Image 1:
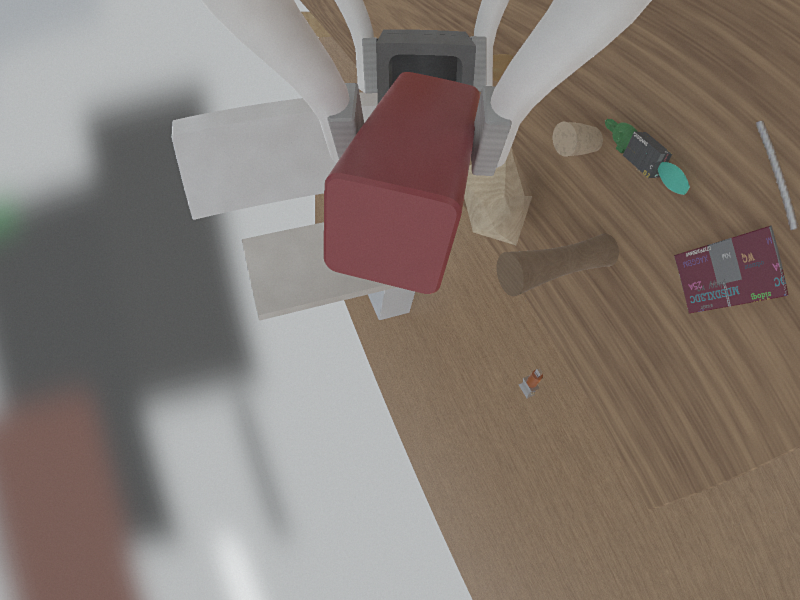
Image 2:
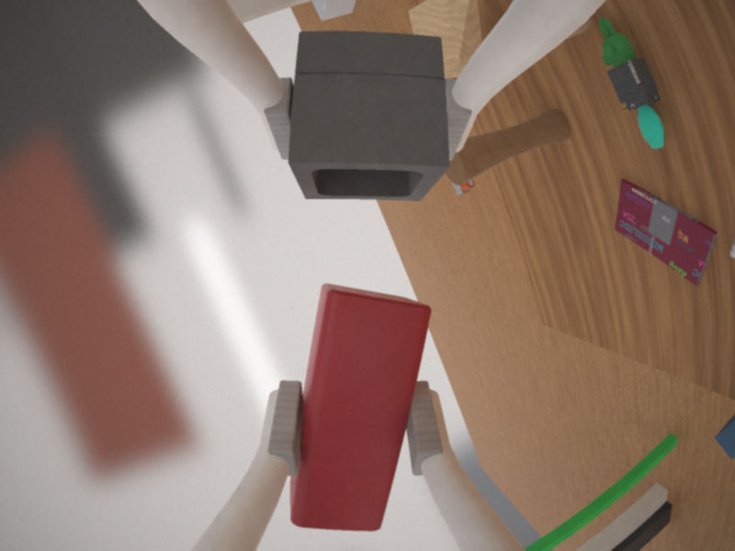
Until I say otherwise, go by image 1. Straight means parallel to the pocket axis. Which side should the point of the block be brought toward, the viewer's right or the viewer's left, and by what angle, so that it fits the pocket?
The viewer's left, 10°

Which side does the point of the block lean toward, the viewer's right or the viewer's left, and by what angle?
The viewer's right, 10°

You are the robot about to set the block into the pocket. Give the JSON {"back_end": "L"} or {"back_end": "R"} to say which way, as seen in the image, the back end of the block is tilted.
{"back_end": "L"}

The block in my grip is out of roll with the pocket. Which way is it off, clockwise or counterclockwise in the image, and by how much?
Clockwise, by 8°.

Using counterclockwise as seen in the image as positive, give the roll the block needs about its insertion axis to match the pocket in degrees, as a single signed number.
8

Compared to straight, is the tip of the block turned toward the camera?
Yes

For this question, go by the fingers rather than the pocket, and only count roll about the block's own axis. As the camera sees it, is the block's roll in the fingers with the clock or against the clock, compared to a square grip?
with the clock

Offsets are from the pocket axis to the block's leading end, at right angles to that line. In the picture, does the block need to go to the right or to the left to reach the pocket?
It needs to go to the left.

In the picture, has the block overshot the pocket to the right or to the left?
It has overshot to the right.

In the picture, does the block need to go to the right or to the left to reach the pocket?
It needs to go to the left.
